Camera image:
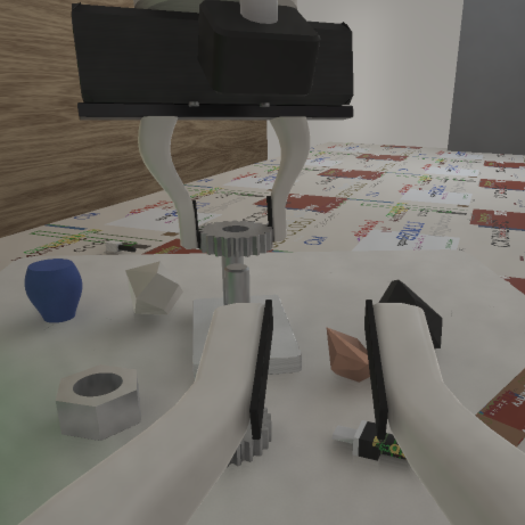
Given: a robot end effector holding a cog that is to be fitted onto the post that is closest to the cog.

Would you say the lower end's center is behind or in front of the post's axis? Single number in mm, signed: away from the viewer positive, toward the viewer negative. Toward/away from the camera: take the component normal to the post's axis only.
0.0

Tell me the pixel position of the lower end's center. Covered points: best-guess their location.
[236, 247]

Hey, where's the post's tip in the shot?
[236, 266]

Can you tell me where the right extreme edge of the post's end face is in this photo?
[247, 266]

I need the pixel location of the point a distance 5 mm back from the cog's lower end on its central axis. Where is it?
[236, 237]

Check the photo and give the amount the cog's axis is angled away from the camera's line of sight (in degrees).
74 deg

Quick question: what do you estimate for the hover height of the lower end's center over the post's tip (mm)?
10.7 mm

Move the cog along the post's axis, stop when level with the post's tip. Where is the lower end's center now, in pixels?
[237, 266]
